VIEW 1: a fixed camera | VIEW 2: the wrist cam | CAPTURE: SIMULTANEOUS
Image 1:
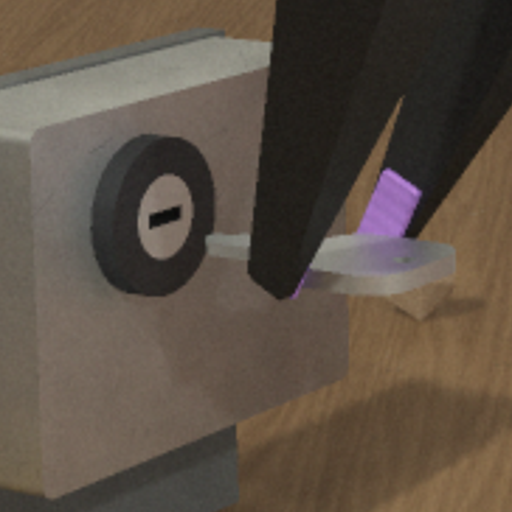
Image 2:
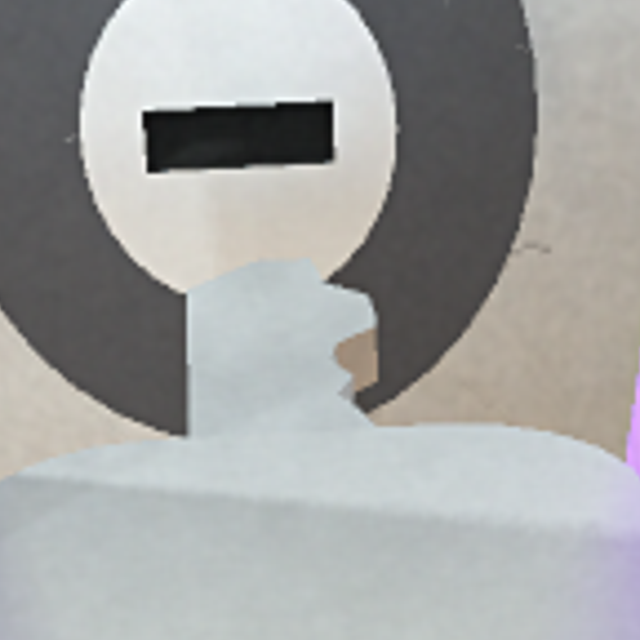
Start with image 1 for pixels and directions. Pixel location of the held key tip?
(210, 241)
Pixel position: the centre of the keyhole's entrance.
(165, 216)
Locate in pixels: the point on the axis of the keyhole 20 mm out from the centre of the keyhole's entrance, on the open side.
(260, 230)
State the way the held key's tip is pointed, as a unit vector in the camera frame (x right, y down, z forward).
[-0.85, -0.06, 0.53]
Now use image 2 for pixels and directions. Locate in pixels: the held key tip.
(282, 287)
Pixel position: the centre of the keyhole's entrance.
(239, 136)
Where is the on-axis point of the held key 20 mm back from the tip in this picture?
(300, 479)
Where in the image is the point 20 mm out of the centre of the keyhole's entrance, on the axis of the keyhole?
(249, 299)
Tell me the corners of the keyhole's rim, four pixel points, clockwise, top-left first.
(141, 110), (332, 99), (335, 162), (147, 173)
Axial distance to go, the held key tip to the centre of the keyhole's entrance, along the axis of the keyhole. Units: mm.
8.3 mm
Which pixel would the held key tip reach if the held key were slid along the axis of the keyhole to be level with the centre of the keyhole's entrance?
(277, 222)
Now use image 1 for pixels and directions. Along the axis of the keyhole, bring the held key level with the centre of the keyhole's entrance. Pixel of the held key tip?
(171, 235)
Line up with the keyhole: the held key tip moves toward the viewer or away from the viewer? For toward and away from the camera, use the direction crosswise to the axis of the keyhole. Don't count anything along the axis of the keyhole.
toward
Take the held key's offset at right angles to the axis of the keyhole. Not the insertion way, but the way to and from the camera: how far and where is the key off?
2.5 mm too far from the camera
